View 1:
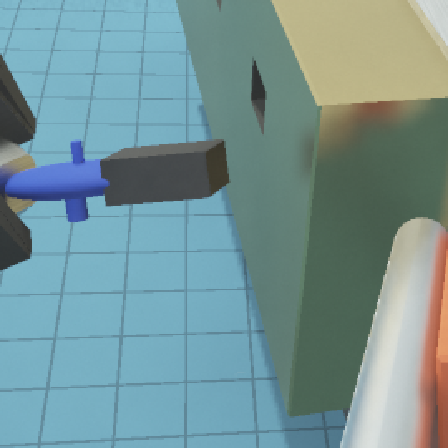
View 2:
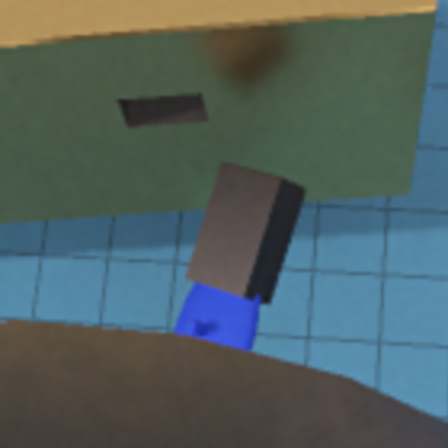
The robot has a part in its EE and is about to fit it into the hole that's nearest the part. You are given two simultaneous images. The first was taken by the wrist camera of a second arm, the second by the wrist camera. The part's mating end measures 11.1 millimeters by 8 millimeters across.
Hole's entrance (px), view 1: [258, 96]
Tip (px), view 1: [217, 167]
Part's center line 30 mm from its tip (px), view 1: [55, 181]
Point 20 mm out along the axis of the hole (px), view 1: [147, 102]
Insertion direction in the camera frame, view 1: [0.95, -0.04, 0.32]
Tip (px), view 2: [264, 174]
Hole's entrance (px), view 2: [163, 111]
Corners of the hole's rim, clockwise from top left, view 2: [118, 100], [200, 94], [207, 121], [128, 127]
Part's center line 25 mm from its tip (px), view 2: [214, 331]
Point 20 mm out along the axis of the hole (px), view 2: [166, 235]
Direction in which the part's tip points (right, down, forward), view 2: [0.30, -0.95, -0.04]
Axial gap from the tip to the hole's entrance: 9.5 mm
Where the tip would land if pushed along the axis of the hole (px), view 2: [261, 117]
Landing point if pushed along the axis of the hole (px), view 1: [272, 163]

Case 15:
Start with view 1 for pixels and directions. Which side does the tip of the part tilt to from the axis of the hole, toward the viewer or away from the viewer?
Toward

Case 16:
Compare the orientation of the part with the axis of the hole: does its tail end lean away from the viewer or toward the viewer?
Away

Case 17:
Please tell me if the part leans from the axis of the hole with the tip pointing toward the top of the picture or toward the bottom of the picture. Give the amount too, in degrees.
Up, 1 degree

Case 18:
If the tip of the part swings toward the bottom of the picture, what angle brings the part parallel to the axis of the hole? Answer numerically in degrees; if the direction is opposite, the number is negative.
1

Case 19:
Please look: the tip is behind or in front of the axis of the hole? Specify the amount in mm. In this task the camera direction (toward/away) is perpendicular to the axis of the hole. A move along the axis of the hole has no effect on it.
In front, 9.3 mm

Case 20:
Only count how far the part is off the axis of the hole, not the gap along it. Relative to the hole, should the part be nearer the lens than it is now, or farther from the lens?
Farther

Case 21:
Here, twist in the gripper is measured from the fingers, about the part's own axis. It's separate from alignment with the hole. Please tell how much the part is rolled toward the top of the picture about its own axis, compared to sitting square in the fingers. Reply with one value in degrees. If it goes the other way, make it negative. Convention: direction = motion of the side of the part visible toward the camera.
34

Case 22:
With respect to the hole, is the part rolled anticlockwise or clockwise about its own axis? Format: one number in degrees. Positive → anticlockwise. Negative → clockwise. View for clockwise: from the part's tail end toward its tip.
26

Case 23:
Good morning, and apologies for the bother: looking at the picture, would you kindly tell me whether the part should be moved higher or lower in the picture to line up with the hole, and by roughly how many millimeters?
Higher, by 12.2 mm

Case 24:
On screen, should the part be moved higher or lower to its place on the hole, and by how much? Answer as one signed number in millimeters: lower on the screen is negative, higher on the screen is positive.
+12.2 mm

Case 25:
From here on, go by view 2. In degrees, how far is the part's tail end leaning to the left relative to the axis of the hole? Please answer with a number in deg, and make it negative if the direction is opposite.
20

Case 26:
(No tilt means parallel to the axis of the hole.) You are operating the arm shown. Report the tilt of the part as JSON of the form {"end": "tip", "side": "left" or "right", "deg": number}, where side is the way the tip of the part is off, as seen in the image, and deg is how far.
{"end": "tip", "side": "right", "deg": 20}
